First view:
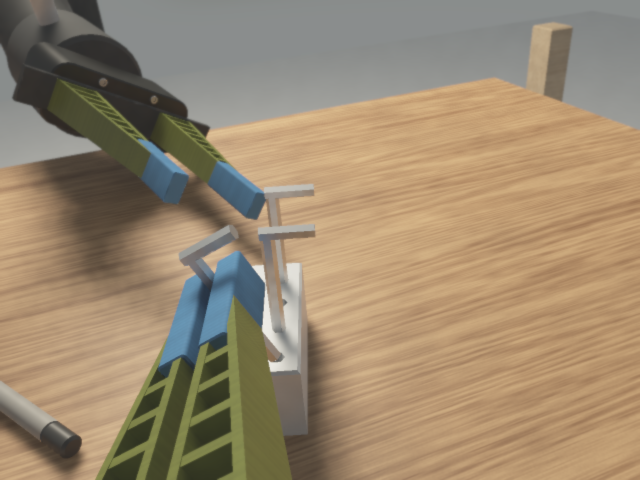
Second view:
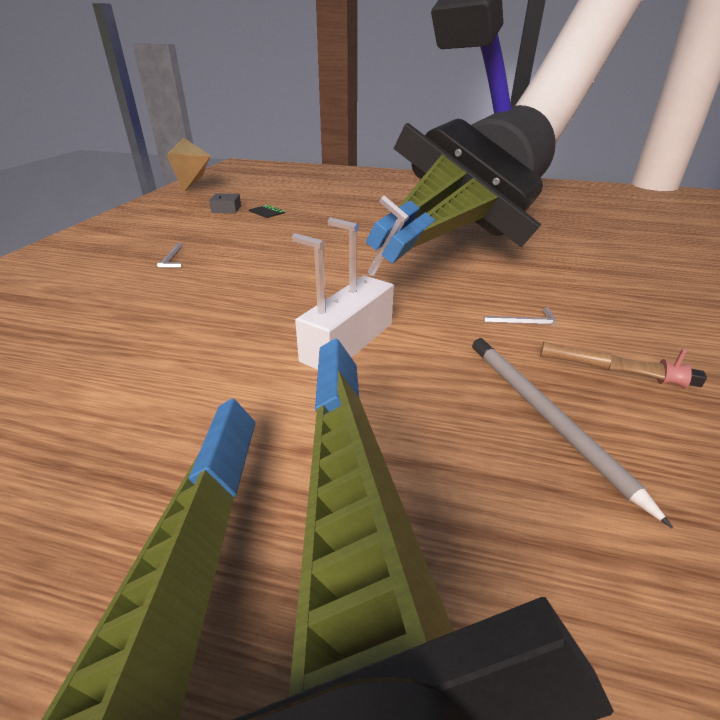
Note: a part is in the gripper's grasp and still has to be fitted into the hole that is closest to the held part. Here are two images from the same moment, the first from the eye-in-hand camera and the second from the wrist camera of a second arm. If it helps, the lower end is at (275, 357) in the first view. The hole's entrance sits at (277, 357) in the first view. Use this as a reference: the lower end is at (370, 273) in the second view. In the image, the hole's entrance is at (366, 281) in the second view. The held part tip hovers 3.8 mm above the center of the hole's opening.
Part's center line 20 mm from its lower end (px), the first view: (238, 313)
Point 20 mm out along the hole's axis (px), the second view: (367, 250)
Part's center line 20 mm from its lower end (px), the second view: (384, 249)
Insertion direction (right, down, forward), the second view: [-0.01, 0.82, 0.57]
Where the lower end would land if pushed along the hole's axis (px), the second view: (370, 279)
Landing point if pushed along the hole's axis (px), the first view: (276, 366)

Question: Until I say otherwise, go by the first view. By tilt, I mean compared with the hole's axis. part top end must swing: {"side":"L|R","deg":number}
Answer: {"side":"R","deg":27}

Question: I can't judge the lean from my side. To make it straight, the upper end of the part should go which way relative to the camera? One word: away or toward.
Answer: toward

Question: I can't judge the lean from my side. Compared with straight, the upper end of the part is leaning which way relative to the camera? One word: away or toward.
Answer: away

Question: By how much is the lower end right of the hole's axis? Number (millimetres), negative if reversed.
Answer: -0.6

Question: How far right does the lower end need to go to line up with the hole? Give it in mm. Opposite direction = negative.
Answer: 0.6

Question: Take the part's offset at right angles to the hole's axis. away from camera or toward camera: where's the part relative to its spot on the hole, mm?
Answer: toward camera, 4.1 mm

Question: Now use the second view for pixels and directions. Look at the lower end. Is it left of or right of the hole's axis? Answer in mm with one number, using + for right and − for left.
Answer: 2.2
